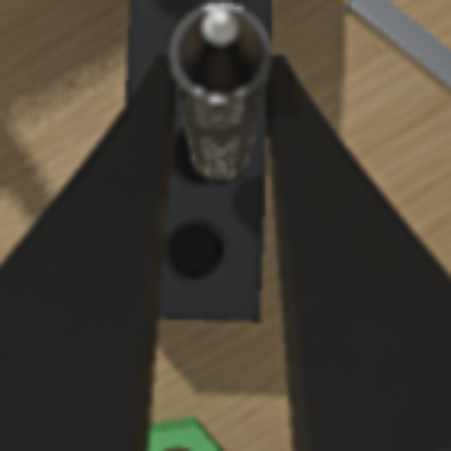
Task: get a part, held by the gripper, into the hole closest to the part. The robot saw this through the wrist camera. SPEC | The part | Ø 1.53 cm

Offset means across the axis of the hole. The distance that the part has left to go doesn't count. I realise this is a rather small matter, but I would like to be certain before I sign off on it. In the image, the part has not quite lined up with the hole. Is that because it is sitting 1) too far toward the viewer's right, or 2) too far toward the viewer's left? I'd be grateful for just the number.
1
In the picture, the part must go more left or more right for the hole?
More left
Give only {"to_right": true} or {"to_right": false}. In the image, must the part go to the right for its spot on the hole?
{"to_right": false}
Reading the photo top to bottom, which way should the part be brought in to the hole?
Toward the top
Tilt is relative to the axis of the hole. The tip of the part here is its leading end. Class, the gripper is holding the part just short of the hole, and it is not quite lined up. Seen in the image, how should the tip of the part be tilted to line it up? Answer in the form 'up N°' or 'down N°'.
up 4°
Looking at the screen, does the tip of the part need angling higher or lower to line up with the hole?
Higher
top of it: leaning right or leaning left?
left
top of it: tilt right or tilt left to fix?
right
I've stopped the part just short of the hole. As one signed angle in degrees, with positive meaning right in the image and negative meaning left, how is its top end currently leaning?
-4°
